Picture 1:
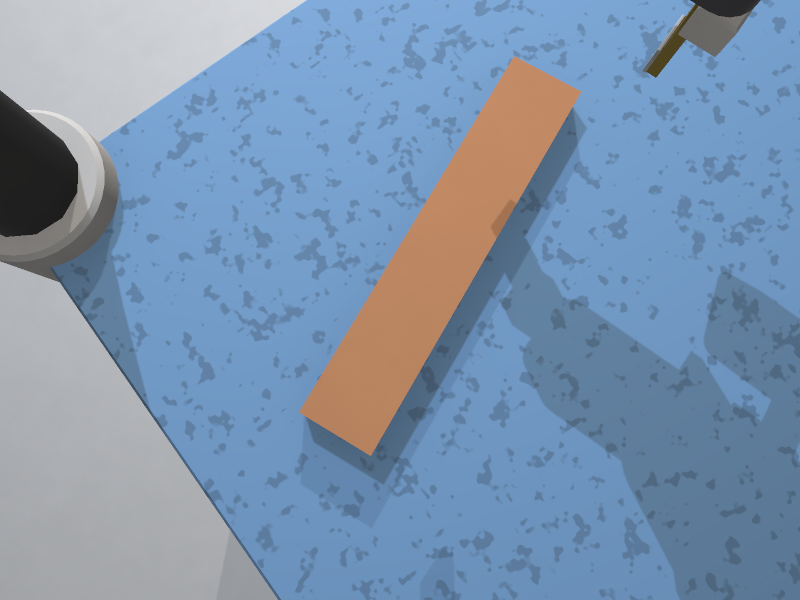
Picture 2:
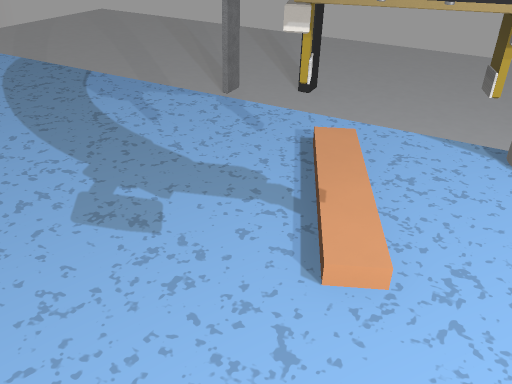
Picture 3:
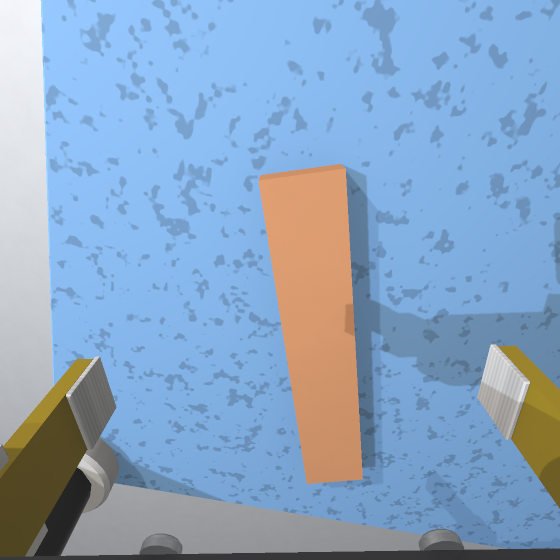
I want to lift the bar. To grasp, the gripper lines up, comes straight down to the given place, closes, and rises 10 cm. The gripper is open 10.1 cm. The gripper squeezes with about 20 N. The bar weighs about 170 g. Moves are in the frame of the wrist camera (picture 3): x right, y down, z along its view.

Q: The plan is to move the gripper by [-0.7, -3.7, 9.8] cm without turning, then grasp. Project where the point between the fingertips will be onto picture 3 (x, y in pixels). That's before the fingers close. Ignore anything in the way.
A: [273, 260]

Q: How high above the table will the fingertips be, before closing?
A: 2.2 cm

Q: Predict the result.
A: The fingers miss it, and close on air.
